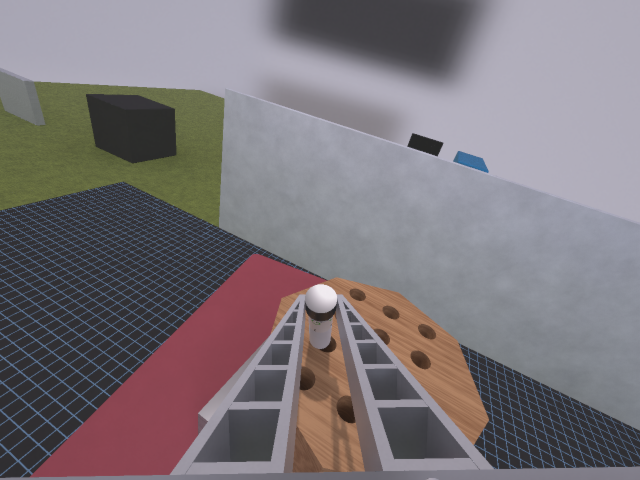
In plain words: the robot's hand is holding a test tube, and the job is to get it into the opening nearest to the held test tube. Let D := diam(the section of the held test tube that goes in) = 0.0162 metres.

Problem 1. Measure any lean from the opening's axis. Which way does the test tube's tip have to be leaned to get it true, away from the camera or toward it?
Toward
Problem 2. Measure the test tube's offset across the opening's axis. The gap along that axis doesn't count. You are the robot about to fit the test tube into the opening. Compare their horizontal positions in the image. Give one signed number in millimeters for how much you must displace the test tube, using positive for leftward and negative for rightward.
-5.4 mm
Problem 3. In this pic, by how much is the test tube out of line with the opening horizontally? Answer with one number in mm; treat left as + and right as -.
+5.4 mm
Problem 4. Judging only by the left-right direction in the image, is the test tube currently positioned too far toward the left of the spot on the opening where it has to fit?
Yes
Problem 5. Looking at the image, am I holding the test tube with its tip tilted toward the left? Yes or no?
No
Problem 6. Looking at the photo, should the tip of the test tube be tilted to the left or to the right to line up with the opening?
To the left.
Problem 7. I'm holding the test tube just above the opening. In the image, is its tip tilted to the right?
Yes
